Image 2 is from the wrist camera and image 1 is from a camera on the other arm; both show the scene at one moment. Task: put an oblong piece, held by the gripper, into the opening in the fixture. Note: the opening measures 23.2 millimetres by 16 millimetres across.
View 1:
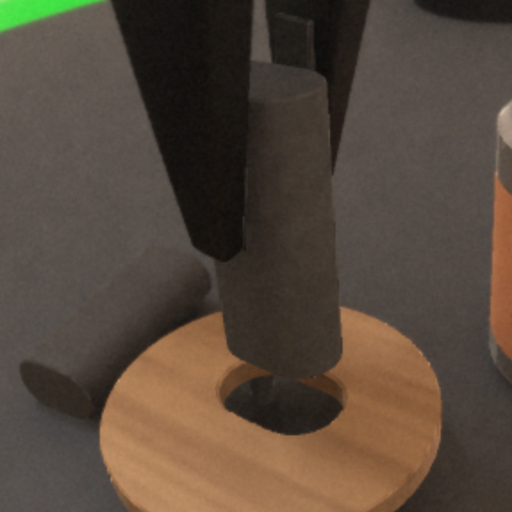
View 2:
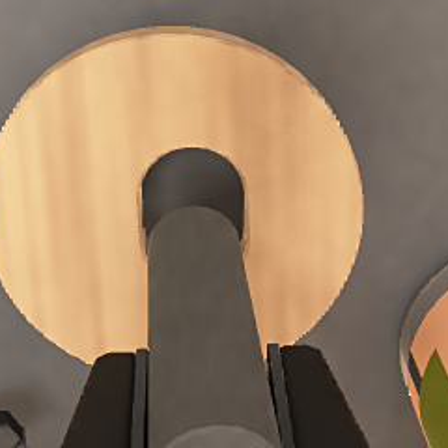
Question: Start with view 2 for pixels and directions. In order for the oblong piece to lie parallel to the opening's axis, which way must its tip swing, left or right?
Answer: Right

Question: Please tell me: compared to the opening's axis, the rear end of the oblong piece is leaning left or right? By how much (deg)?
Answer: Right, 2.0°

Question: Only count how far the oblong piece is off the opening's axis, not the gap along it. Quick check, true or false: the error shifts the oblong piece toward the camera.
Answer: False

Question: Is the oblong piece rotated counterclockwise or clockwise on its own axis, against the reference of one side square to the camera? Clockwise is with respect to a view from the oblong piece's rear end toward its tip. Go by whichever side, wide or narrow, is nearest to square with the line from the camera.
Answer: Clockwise
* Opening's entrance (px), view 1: [280, 392]
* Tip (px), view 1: [283, 347]
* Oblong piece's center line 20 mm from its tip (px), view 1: [272, 240]
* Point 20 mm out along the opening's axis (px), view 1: [265, 297]
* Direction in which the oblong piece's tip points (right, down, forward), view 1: [0.03, 0.83, 0.56]
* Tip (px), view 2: [195, 270]
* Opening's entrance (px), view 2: [193, 218]
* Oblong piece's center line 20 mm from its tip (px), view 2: [203, 355]
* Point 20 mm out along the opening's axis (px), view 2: [195, 289]
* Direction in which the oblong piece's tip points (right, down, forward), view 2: [-0.02, -0.25, 0.97]
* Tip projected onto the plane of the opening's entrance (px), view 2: [193, 233]
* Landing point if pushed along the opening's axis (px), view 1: [291, 397]

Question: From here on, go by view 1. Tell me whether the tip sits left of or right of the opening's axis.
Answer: Right

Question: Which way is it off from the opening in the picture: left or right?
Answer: Right
